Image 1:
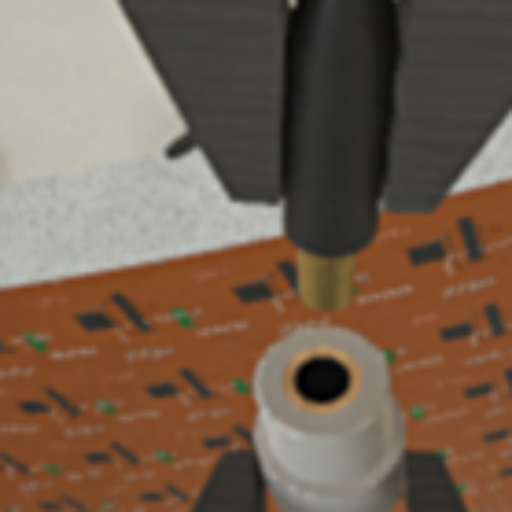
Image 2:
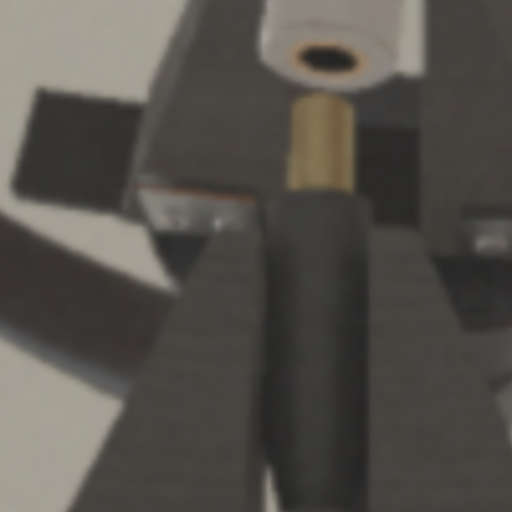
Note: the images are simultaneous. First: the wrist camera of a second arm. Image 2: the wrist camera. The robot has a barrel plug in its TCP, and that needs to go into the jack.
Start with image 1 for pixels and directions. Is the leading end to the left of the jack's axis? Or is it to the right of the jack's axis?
right
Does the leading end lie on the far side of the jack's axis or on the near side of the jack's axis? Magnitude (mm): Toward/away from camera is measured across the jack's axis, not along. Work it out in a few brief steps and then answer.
Image 1: leading end at [325, 294], jack at [322, 380]
Image 2: leading end at [322, 102], jack at [328, 59]
Let g be the gap along the axis, d the offset away from image 1's camera, and s the offset to the right in image 1
s ≈ 1.5 mm
In image 1 it looks 8.4 mm out along the axis: 0.49 g + 0.87 d - 0.01 s = 8.4
In image 2 it looks 4.1 mm out along the axis: 0.88 g - 0.46 d - 0.12 s = 4.1
Solving: g = 7.7 mm, d = 5.4 mm
=> 5.4 mm to the far side
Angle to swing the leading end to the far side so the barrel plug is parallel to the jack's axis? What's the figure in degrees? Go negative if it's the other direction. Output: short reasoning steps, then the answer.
If it were straight, the barrel plug would be seen about 34° from end-on
It's seen about 37° from end-on
Its back end leans 37 - 34 = 3° to the far side, so its leading end points to the near side
=> 3
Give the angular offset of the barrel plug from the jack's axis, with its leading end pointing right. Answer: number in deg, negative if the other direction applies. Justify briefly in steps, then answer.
Leading end at [325, 294]
30 mm back along its center line: [341, 55]
If it were straight, that would be at [301, 68]
The difference has a component of 40.9 px right
At about 13.19 px/mm, that's 40.9 / 13.19 = 3.1 mm
Its back end leans asin(3.1 / 30) = 6° that way, so its leading end points left
=> -6
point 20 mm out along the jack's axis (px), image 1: [305, 266]
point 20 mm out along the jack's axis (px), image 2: [303, 245]
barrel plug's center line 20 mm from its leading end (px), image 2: [318, 301]
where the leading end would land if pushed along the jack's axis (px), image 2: [332, 32]
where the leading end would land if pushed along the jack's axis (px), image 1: [330, 334]
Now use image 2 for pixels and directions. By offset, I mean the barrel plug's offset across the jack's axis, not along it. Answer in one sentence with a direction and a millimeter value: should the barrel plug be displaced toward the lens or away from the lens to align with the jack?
It should be displaced 5.6 mm away from the lens.
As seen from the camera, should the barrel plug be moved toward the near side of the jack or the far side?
far
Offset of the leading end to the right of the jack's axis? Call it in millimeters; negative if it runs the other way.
0.0
